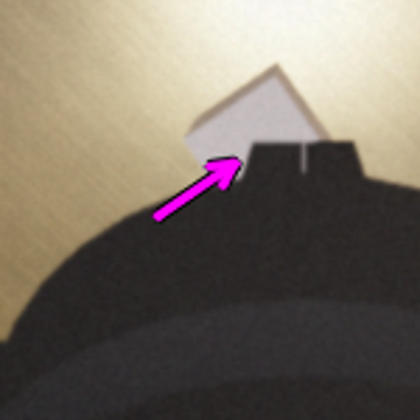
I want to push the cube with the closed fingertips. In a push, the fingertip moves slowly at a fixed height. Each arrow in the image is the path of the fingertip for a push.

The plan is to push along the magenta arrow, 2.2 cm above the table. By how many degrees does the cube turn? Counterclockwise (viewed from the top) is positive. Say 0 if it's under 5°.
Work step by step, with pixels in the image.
The push goes from (157, 216) to (234, 163).
In the image, it goes mostly right.
The center of mass is at (263, 140). Projected to the push's height, it's at (262, 145).
The push's line passes through the center of mass.
Pushing right, through the center of mass, slides it with almost no turn.
Answer: 0
